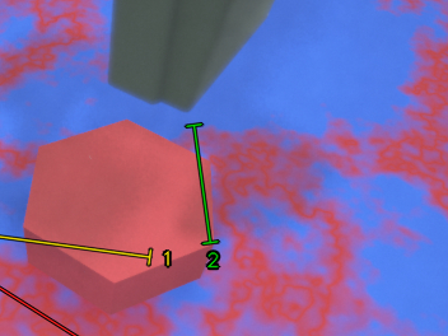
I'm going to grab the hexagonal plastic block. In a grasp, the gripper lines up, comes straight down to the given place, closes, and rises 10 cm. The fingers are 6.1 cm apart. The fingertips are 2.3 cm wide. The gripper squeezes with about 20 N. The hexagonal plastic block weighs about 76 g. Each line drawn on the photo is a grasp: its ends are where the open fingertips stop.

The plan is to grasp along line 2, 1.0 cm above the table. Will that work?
No.
